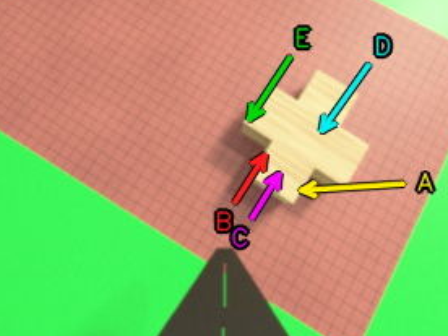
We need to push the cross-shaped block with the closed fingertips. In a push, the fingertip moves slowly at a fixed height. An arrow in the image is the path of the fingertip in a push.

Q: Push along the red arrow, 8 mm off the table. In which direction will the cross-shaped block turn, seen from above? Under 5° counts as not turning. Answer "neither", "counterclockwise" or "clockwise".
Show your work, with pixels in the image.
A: The push goes from [235, 201] to [264, 155].
In the image, it goes mostly up.
The center of mass is at [300, 138].
The push's line passes left of the center of mass.
Pushing up, left of the center of mass, turns it clockwise.
Answer: clockwise
